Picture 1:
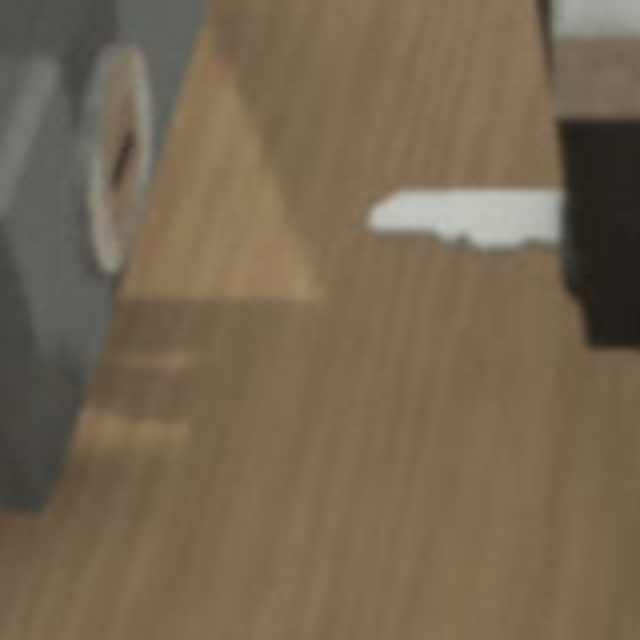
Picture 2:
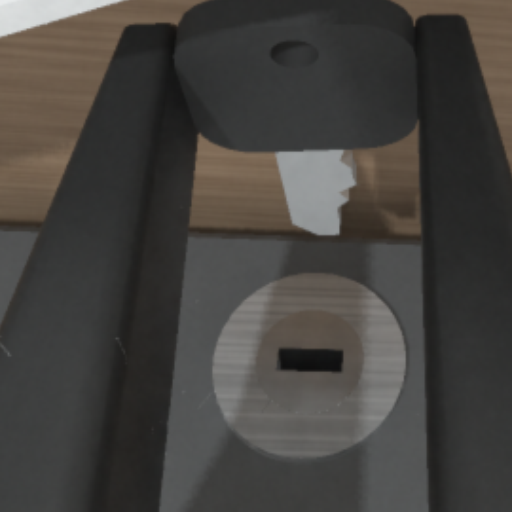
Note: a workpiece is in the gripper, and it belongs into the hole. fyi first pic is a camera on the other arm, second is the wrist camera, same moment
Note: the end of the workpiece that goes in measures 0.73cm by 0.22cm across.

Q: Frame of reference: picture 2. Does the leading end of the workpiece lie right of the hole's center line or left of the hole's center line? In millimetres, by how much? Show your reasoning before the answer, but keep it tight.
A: Tip at [329, 225], hole at [310, 360]
Gap along the axis ≈ 26.4 mm
Pushed straight in, it lands at [332, 333]
Its miss has a component of 23.2 px right
Scale that way ≈ 8.1 px/mm
Offset = 23.2 / 8.1 = 2.9 mm
So: Right, 2.9 mm
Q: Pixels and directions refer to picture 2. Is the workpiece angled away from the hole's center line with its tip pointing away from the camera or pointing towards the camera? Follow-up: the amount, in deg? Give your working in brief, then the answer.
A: Tip at [329, 225]
30 mm back along its center line: [301, 73]
If it were straight, that would be at [325, 51]
The difference has a component of 18.9 px towards the camera
At about 8.93 px/mm, that's 18.9 / 8.93 = 2.1 mm
Its tail end leans asin(2.1 / 30) = 4° that way, so its tip points away from the camera
So: Away, 4 degrees
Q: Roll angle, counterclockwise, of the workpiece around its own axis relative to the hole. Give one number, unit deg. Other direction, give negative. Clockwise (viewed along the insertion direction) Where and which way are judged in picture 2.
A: 3
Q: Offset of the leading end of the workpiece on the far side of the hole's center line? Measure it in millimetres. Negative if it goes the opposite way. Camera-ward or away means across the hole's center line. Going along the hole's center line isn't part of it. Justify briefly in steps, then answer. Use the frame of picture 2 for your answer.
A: Picture 2: tip at [329, 225], hole at [310, 360]
Picture 1: tip at [371, 225], hole at [122, 160]
Let g be the gap along the axis, d the offset away from picture 2's camera, and s the offset to the right in picture 2
s ≈ 2.9 mm
In picture 2 it looks 13.6 mm out along the axis: 0.4 g + 0.91 d - 0.02 s = 13.6
In picture 1 it looks 25.8 mm out along the axis: 0.97 g + 0.2 d - 0.15 s = 25.8
Solving: g = 26.3 mm, d = 3.4 mm
So: 3.4
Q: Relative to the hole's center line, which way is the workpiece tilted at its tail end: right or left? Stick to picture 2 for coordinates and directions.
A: Left
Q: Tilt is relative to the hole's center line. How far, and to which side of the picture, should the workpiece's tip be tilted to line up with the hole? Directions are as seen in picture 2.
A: 4° to the left
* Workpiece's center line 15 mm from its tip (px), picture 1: [519, 225]
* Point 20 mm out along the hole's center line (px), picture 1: [312, 178]
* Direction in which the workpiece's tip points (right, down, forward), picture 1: [-0.99, -0.01, 0.16]
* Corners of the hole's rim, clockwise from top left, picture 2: [278, 347], [343, 349], [342, 372], [276, 370]
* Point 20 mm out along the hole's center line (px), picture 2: [305, 283]
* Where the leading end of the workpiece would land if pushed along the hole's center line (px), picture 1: [121, 200]
